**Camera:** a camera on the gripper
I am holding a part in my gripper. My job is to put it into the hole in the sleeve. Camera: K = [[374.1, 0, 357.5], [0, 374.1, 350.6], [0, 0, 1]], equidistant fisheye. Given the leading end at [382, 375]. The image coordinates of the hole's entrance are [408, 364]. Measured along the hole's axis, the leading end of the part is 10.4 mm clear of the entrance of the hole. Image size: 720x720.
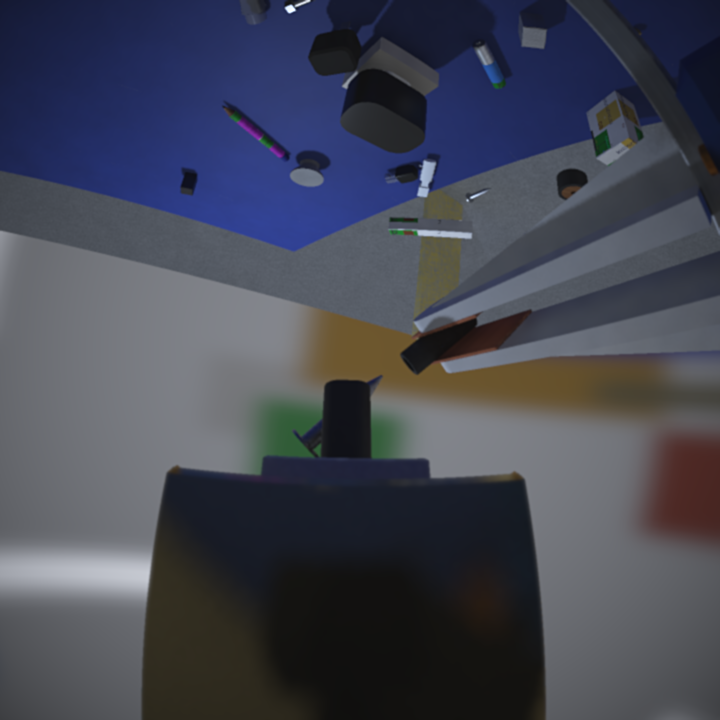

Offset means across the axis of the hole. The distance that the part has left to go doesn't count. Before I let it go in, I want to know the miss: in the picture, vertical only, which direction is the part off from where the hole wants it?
Up
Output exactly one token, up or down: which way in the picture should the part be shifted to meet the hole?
down
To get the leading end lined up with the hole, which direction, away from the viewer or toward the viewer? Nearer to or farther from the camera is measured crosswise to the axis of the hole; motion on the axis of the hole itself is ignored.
Away
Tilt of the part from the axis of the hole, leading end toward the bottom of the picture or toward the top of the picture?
Up
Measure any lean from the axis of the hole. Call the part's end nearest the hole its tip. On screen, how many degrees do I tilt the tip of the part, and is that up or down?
4°, down
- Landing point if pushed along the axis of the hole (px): [406, 356]
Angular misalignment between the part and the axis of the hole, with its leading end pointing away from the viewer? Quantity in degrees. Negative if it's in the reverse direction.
8
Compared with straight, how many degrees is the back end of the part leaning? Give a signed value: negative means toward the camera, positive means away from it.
-8°
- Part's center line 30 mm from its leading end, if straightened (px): [312, 431]
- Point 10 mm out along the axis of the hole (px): [386, 382]
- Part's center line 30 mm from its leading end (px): [315, 436]
